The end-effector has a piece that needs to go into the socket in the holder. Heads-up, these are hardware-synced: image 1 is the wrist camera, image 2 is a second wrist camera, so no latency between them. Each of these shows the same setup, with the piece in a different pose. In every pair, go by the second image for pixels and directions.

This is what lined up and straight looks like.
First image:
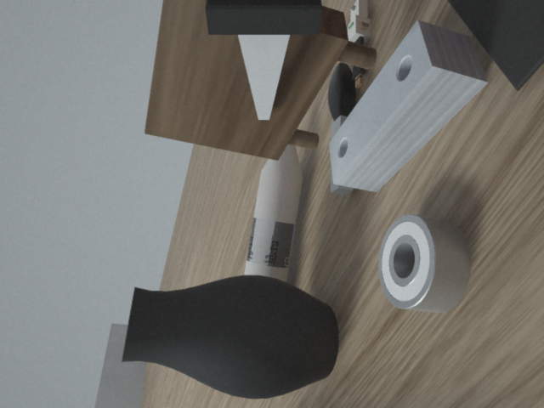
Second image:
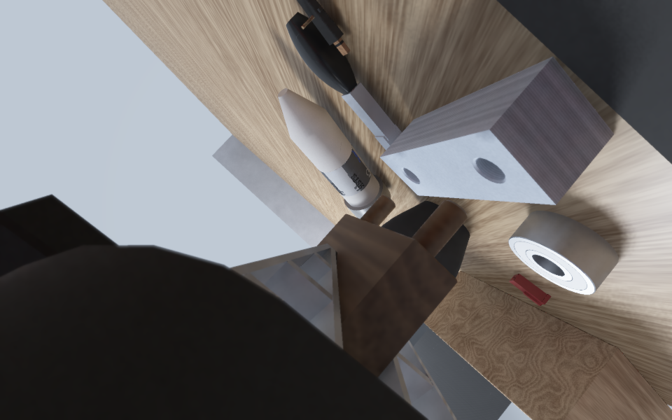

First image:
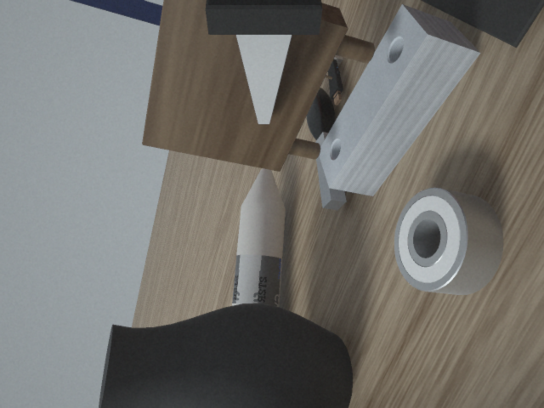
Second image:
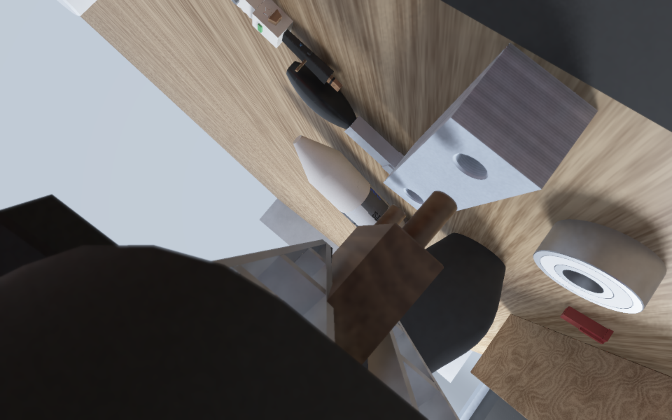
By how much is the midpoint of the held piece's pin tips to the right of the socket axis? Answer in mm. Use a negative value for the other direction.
-0.3

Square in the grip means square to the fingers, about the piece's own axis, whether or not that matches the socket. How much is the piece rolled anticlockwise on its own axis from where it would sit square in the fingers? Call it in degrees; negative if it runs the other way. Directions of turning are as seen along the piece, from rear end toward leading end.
11

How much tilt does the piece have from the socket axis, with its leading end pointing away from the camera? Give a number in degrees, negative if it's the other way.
-2

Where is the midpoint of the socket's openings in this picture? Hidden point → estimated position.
[435, 184]

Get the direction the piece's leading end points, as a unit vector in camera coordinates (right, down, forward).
[0.67, -0.74, 0.08]

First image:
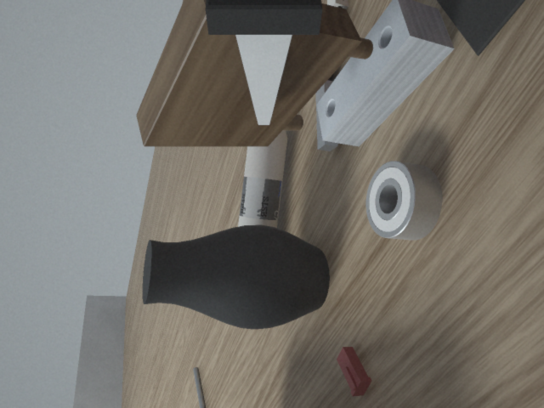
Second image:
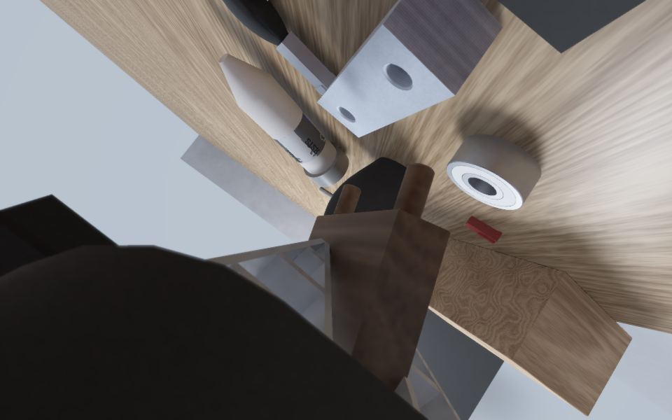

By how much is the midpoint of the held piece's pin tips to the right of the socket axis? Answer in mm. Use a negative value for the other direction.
18.6

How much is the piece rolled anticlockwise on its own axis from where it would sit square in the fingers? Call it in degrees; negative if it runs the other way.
-1

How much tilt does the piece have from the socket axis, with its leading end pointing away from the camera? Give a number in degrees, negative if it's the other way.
4

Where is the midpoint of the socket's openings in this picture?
[366, 99]

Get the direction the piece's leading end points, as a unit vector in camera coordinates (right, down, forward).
[0.33, -0.93, 0.16]

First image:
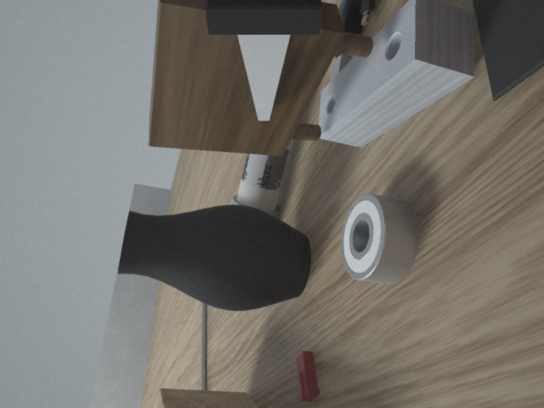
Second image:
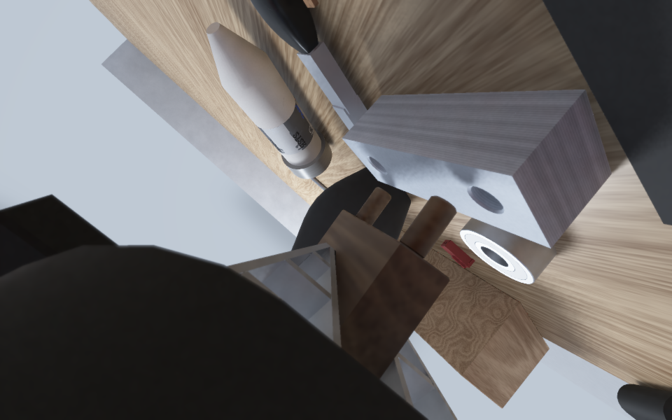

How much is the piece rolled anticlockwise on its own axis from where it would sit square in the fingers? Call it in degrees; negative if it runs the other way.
0

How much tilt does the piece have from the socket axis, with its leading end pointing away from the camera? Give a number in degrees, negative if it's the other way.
-5

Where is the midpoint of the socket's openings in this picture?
[419, 179]

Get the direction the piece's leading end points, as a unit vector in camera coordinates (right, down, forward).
[0.59, -0.81, 0.01]

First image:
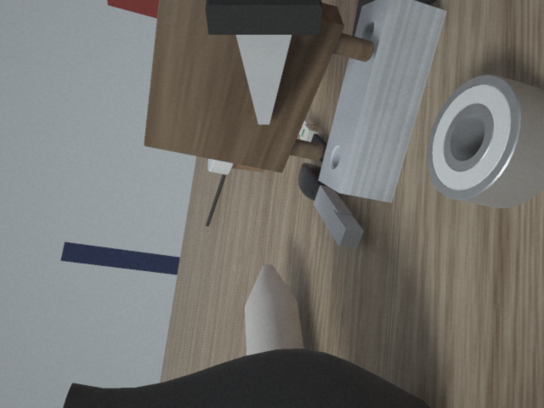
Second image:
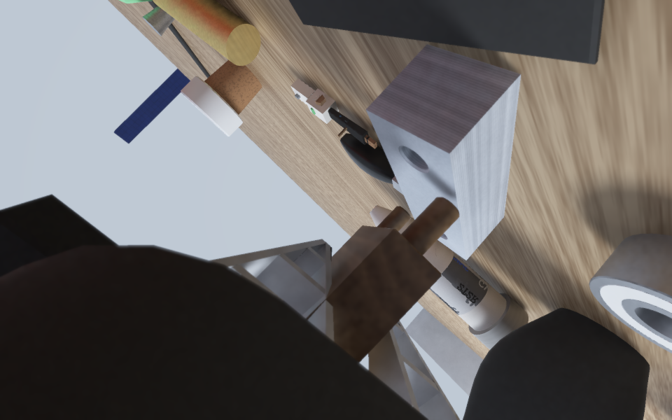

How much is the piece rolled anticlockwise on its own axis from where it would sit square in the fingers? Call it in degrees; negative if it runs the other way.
12

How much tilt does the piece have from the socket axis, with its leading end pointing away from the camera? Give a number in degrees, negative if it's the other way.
-1

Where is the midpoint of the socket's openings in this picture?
[427, 202]

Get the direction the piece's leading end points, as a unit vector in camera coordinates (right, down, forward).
[0.70, -0.71, 0.05]

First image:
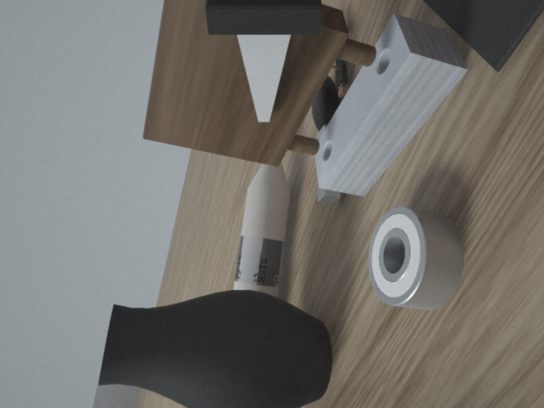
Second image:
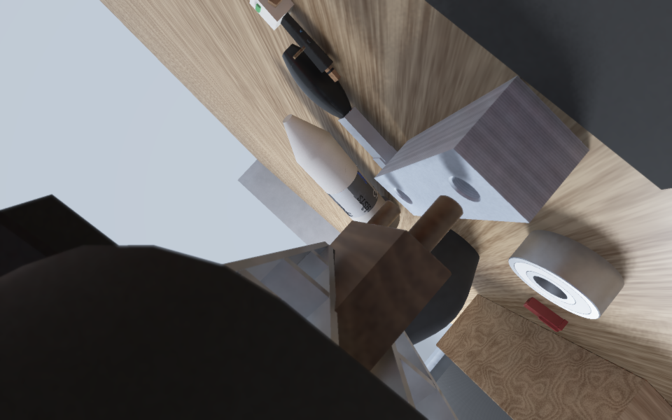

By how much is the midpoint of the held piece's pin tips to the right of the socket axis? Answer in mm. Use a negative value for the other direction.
0.1

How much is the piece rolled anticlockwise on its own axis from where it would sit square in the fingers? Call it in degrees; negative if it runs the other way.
6

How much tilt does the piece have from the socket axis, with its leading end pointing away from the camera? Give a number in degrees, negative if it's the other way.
0

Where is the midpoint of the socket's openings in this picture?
[426, 193]

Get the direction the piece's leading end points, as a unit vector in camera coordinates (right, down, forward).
[0.67, -0.74, 0.09]
